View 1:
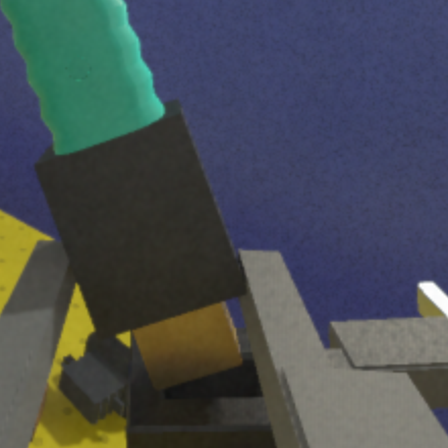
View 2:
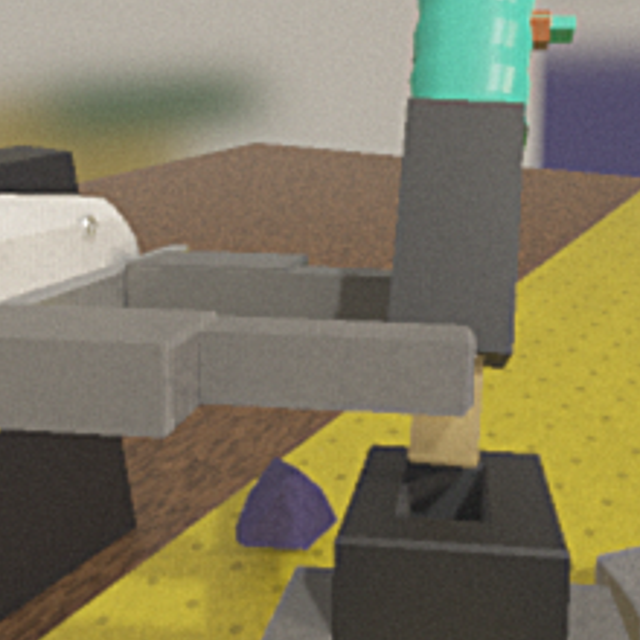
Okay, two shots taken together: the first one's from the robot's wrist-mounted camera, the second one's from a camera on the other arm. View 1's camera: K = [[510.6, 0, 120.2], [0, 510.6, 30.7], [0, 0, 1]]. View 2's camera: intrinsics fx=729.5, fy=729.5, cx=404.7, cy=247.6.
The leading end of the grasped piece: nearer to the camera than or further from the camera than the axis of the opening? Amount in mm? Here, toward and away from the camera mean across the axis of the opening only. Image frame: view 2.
Further, 3 mm
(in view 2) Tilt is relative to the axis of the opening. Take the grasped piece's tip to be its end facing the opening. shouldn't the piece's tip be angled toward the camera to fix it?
no
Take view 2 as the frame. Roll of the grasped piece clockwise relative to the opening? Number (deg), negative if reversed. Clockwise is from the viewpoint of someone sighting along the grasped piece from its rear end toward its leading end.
1
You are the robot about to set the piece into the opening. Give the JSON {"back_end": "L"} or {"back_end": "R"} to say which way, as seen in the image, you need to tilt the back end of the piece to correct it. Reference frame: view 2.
{"back_end": "L"}
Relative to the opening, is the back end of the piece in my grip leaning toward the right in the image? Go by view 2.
Yes
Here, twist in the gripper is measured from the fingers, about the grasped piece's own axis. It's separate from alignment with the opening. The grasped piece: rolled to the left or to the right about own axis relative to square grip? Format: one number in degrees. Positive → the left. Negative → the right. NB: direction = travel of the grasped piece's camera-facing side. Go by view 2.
0
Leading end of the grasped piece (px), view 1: [197, 362]
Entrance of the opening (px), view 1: [211, 374]
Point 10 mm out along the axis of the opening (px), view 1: [209, 334]
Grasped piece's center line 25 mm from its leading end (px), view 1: [161, 265]
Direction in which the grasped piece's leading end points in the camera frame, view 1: [0.35, 0.94, 0.00]
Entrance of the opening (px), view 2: [445, 486]
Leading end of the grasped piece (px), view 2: [444, 461]
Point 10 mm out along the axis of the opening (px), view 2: [446, 429]
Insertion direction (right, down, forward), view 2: [-0.03, 1.00, 0.07]
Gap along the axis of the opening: 3 mm
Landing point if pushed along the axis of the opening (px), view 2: [444, 479]
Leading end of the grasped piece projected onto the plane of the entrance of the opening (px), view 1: [198, 375]
